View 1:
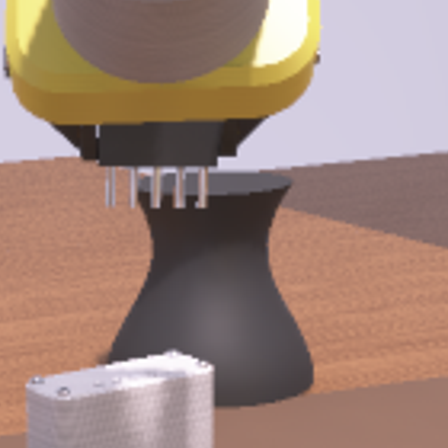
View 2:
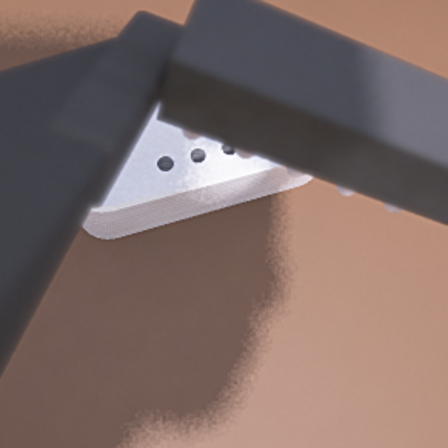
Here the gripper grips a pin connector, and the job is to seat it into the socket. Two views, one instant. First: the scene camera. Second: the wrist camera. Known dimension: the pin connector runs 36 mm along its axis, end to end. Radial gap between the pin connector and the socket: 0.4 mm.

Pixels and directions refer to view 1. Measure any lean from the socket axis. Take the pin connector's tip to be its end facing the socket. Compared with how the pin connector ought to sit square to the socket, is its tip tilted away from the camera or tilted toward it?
Away from the camera
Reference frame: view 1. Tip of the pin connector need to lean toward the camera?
Yes
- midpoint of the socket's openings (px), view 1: (134, 377)
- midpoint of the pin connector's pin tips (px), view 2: (296, 167)
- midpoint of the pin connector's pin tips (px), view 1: (155, 206)
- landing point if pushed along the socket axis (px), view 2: (233, 237)
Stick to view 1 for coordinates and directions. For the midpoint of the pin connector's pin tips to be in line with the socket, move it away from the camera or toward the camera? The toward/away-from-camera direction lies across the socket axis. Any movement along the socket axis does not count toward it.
away
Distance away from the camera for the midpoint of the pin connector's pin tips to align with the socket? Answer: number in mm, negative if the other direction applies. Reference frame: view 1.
21
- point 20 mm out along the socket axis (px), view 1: (133, 326)
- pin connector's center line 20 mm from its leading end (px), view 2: (338, 135)
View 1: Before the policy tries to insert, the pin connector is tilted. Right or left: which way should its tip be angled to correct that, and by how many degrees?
Right, 2.3 degrees
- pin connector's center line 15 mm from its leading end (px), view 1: (157, 164)
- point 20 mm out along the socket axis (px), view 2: (241, 122)
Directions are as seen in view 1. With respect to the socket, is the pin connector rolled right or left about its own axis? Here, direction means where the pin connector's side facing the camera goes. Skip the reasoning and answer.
left
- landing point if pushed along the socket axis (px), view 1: (156, 392)
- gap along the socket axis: 68 mm
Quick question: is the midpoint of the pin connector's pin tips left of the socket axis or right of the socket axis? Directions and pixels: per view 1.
right
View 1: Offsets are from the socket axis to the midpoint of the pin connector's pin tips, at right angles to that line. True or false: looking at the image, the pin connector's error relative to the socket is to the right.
True
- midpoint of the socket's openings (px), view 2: (229, 147)
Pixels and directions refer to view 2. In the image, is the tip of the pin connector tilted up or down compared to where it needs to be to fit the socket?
up
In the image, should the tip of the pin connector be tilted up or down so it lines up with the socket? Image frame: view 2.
down
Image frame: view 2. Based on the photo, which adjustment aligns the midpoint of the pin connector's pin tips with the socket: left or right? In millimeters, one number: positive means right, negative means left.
-2
